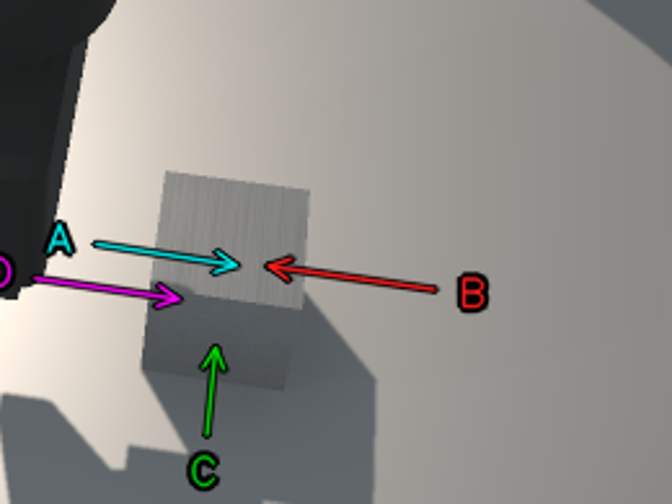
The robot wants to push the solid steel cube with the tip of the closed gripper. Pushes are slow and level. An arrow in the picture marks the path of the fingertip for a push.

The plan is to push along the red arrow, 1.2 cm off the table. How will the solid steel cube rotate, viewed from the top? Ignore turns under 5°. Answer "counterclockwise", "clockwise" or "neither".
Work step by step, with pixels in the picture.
The push goes from (434, 289) to (269, 266).
In the picture, it goes mostly left.
The center of mass is at (224, 280). Projected to the push's height, it's at (220, 301).
The push's line passes above the center of mass.
Pushing left, above the center of mass, turns it counterclockwise.
Answer: counterclockwise
